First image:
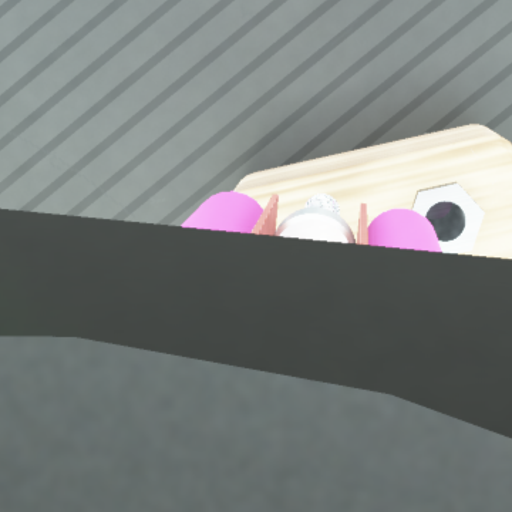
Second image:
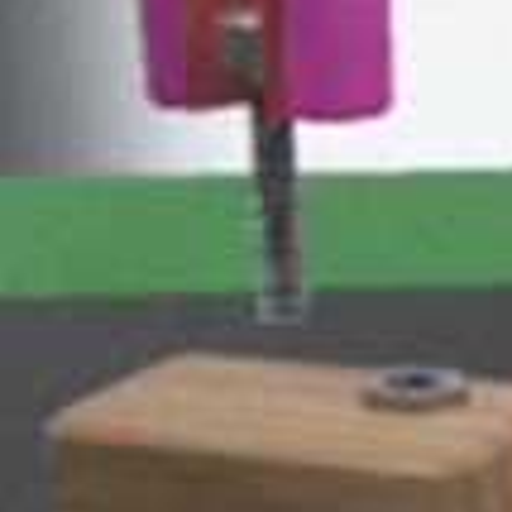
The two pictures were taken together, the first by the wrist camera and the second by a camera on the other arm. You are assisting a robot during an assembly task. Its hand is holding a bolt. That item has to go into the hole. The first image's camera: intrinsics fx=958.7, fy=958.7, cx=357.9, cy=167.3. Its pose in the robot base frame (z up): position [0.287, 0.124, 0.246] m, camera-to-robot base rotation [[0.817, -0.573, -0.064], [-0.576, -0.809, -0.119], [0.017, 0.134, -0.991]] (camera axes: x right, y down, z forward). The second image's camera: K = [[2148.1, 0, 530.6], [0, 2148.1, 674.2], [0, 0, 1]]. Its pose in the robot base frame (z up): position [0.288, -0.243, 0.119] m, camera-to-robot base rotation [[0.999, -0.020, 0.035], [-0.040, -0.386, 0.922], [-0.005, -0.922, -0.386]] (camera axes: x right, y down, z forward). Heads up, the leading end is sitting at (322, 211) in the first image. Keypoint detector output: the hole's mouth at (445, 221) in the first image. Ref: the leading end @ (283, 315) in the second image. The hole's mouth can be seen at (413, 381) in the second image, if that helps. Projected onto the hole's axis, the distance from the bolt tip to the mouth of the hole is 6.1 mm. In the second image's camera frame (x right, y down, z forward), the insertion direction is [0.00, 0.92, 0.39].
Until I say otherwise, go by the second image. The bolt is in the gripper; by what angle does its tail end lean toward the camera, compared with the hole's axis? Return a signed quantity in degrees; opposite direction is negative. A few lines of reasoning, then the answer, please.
If it were straight, the bolt would be seen about 77° from end-on
It's seen about 78° from end-on
Its tail end leans 78 - 77 = 1° away from the camera, so its leading end points toward the camera
Answer: -1
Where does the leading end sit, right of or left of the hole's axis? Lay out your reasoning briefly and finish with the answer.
Leading end at (283, 315), hole at (413, 381)
Gap along the axis ≈ 6.1 mm
Pushed straight in, it lands at (285, 353)
Its miss has a component of 126.0 px left
Scale that way ≈ 6.41 px/mm
Offset = 126.0 / 6.41 = 19.7 mm
Answer: left
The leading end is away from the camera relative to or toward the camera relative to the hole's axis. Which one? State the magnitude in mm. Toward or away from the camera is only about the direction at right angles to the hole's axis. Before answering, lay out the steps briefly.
The second image: leading end at (283, 315), hole at (413, 381)
The first image: leading end at (322, 211), hole at (445, 221)
Let g be the gap along the axis, d the offset away from the second image's camera, and s the offset to the right in the second image
s ≈ -19.6 mm
In the second image it looks 10.9 mm out along the axis: 0.97 g + 0.26 d + 0.01 s = 10.9
In the first image it looks -15.0 mm out along the axis: 0.22 g - 0.97 d - 0.14 s = -15.0
Solving: g = 6.2 mm, d = 19.7 mm
Answer: away, 19.7 mm
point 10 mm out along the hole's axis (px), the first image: (450, 230)
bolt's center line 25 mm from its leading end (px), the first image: (317, 233)
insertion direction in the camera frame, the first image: [-0.02, -0.13, 0.99]
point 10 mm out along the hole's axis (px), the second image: (411, 317)
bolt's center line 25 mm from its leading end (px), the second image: (273, 155)
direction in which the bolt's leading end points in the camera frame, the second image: [0.02, 0.93, 0.37]
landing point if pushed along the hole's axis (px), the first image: (322, 206)
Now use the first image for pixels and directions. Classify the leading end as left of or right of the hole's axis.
left
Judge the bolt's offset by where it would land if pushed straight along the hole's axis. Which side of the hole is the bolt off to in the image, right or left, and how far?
Left, 27.7 mm
